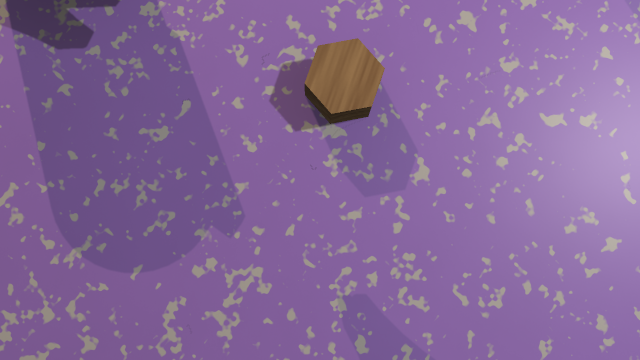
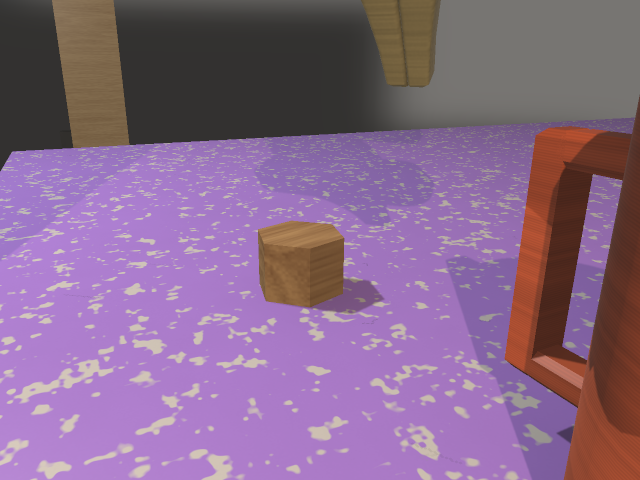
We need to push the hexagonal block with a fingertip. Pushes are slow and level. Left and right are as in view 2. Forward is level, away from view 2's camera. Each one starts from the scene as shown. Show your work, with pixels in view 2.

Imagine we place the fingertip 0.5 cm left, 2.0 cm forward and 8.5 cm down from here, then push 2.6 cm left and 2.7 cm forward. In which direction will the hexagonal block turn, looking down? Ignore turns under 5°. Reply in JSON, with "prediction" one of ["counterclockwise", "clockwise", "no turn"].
Center of mass: [300, 261]
Path: [377, 297] to [314, 271]
The line of the push goes through the center of mass.
That leaves almost no lever to turn it.
Answer: {"prediction": "no turn"}

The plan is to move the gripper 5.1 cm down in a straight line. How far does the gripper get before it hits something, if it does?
Path of the gripper's tip: [410, 80] to [401, 234]
Height above the table: 9.6 cm to 4.5 cm
Nothing is in the way.
Answer: All the way

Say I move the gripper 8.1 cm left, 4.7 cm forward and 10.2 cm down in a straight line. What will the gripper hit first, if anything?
Path of the gripper's tip: [410, 80] to [203, 305]
Height above the table: 9.6 cm to -0.6 cm
After 13.0 cm, a finger hits the table at [217, 302].
Answer: The table
